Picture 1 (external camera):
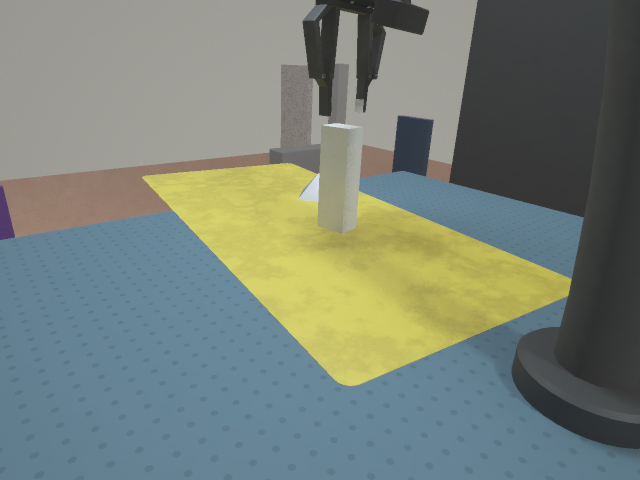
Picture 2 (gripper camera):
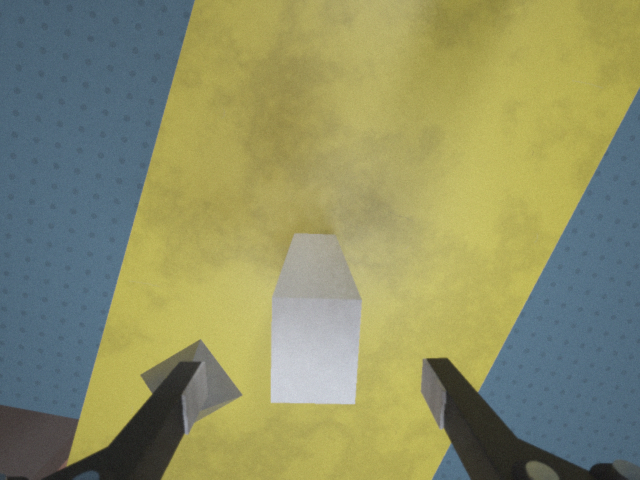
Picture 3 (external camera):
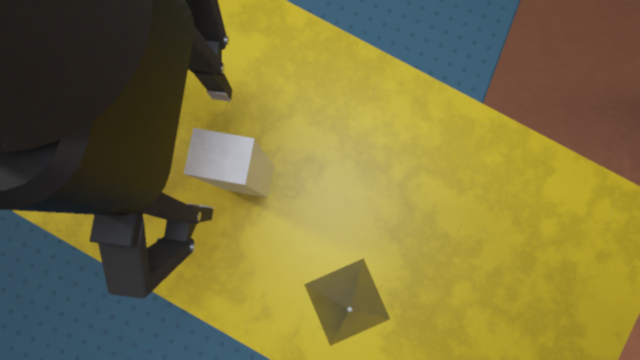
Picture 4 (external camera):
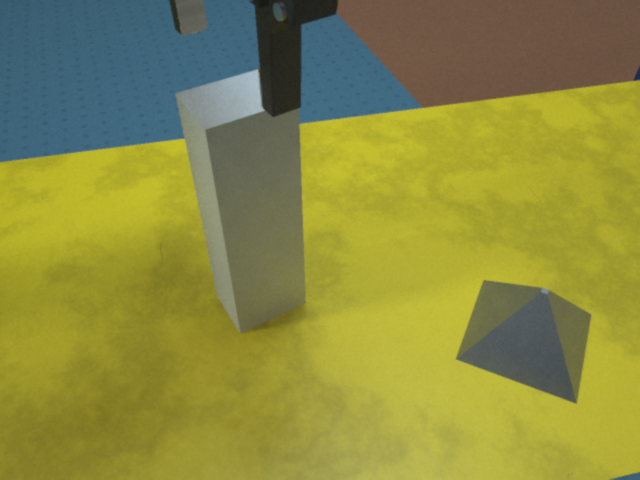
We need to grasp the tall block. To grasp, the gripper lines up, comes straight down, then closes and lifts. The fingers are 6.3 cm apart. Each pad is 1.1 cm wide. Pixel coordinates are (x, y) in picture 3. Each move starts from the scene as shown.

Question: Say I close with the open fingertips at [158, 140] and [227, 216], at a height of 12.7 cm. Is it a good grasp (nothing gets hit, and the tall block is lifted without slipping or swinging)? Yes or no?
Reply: No

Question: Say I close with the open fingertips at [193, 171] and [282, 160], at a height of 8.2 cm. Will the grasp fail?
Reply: No

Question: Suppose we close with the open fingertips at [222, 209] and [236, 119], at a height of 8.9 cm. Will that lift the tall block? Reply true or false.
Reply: true

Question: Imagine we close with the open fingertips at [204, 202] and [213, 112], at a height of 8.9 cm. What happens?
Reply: It's held firmly, and lifts cleanly.

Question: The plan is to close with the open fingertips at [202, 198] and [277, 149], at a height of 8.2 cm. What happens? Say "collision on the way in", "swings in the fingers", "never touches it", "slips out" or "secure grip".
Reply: slips out

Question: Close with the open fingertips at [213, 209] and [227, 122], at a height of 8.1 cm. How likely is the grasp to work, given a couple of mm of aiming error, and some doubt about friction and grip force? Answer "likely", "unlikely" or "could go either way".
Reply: likely
